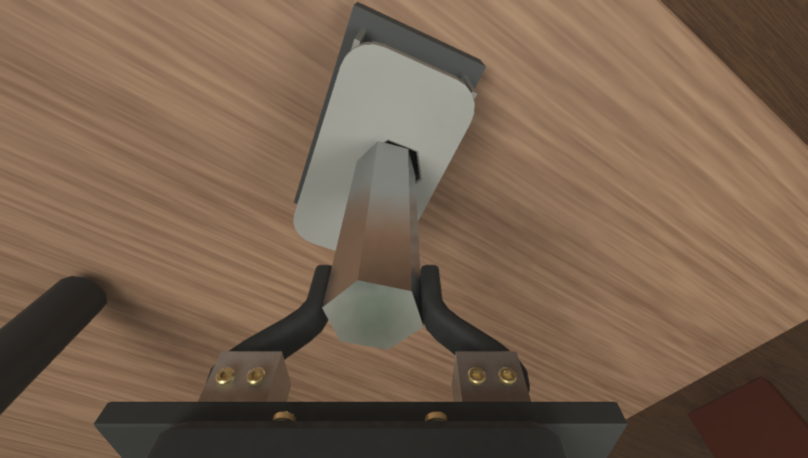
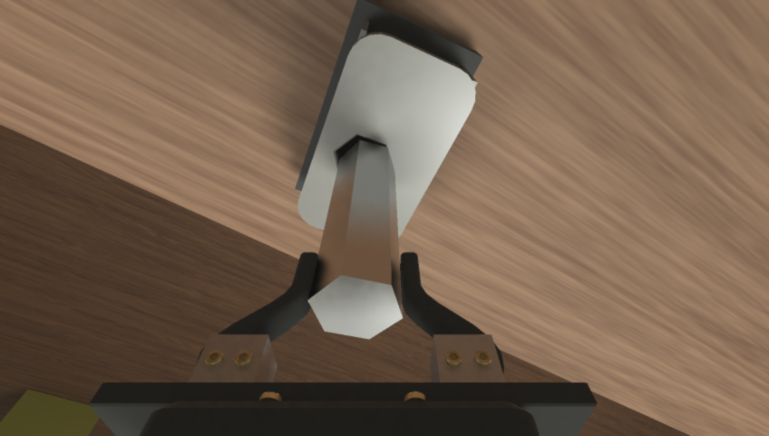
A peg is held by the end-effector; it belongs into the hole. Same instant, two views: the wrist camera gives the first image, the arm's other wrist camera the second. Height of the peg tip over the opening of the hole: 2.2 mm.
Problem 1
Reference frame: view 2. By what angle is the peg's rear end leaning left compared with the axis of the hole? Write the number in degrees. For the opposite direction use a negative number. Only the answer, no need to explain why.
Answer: 0

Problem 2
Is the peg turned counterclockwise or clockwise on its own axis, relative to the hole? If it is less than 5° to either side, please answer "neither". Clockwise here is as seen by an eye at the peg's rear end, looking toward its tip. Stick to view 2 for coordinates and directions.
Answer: counterclockwise

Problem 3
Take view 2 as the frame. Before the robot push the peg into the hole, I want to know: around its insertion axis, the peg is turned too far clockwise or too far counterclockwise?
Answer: Too far counterclockwise

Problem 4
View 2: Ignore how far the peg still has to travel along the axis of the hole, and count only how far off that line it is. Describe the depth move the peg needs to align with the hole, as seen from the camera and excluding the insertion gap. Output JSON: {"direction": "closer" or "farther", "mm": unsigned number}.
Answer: {"direction": "closer", "mm": 1.1}

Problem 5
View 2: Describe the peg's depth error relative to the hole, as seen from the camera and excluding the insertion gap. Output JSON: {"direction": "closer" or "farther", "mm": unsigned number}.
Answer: {"direction": "farther", "mm": 1.1}

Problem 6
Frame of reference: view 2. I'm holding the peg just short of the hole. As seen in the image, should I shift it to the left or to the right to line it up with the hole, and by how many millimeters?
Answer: To the left, 3.5 mm

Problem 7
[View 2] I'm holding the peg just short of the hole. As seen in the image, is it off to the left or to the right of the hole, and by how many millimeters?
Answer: To the right, 3.5 mm

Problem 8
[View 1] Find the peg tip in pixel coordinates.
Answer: (386, 168)

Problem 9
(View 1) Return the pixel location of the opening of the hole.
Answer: (392, 169)

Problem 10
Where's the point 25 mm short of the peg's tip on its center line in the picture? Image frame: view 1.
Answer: (384, 190)

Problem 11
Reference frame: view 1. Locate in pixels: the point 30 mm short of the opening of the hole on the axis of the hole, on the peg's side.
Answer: (391, 196)

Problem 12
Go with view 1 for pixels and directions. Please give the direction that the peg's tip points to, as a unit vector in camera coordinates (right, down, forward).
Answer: [0.00, -0.56, 0.83]

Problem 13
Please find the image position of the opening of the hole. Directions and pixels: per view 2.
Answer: (362, 161)

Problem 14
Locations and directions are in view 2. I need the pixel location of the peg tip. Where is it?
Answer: (367, 165)

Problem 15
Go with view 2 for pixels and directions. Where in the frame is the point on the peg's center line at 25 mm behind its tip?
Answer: (366, 187)

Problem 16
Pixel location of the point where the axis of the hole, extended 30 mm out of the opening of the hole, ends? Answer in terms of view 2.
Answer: (359, 187)

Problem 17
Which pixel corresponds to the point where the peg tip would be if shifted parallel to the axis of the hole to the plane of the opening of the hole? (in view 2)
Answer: (367, 164)

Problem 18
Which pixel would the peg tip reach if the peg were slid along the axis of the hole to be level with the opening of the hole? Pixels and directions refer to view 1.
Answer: (386, 166)

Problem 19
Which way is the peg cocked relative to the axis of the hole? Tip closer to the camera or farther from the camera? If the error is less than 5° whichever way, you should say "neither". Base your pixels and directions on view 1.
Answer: neither
